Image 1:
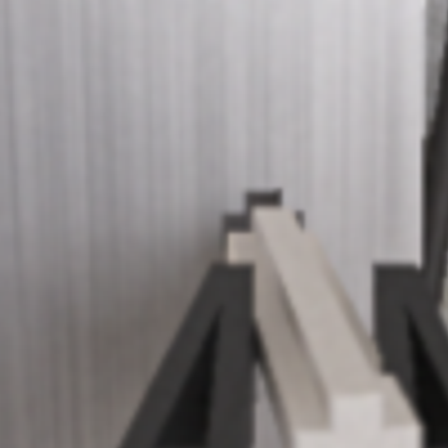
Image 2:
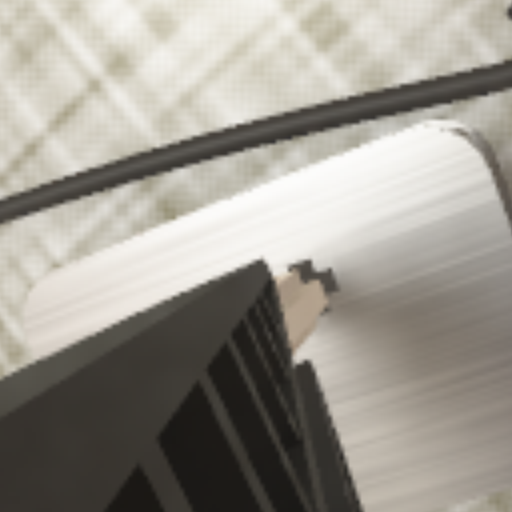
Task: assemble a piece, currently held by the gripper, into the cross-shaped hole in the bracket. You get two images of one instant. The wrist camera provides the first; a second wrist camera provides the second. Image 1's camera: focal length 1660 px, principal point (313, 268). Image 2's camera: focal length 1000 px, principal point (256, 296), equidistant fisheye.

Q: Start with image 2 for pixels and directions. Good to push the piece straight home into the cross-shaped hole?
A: Yes. It's lined up and straight, so push it straight in.
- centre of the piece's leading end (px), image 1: (271, 249)
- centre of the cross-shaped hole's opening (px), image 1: (263, 230)
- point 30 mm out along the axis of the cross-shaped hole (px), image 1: (292, 304)
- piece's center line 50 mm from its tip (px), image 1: (335, 405)
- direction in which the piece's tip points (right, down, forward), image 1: [-0.12, -0.26, 0.96]
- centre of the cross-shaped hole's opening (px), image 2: (308, 289)
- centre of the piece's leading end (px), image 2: (296, 300)
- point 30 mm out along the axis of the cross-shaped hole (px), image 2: (260, 337)
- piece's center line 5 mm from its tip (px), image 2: (289, 308)
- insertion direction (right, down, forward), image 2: [0.26, -0.22, 0.94]
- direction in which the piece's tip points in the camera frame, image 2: [0.26, -0.22, 0.94]
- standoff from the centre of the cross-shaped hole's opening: 8.6 mm
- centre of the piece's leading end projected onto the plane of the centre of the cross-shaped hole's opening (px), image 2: (308, 288)
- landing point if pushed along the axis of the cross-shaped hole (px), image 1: (264, 230)
